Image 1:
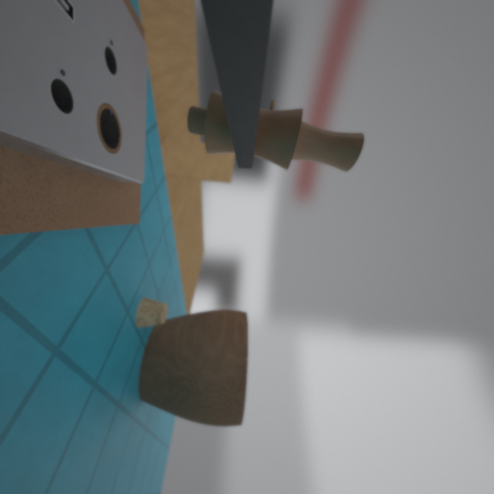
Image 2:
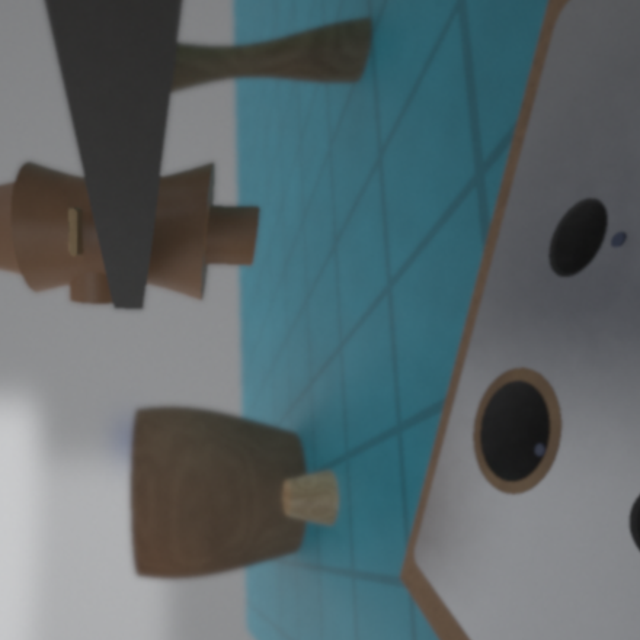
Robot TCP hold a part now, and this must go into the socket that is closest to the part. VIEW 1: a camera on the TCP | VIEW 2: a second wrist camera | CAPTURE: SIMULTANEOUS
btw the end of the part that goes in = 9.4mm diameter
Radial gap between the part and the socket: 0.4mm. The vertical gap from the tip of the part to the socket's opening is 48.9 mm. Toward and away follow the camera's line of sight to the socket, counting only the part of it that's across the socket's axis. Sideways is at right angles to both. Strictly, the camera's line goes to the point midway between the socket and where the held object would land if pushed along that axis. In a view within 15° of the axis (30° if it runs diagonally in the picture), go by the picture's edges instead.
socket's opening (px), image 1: [62, 96]
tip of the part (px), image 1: [191, 119]
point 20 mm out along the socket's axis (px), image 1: [117, 103]
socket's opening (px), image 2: [576, 238]
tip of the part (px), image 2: [256, 236]
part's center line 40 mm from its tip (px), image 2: [37, 230]
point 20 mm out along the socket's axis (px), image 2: [441, 245]
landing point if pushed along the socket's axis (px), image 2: [564, 220]
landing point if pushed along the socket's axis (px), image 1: [57, 104]

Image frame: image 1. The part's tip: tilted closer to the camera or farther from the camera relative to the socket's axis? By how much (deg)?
farther, 6°

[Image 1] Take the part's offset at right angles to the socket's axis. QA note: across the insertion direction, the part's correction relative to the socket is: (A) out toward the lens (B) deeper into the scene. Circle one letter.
B

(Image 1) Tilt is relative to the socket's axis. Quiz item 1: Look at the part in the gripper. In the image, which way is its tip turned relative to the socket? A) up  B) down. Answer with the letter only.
A

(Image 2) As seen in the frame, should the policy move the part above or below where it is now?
Below

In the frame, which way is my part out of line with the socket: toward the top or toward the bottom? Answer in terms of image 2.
top
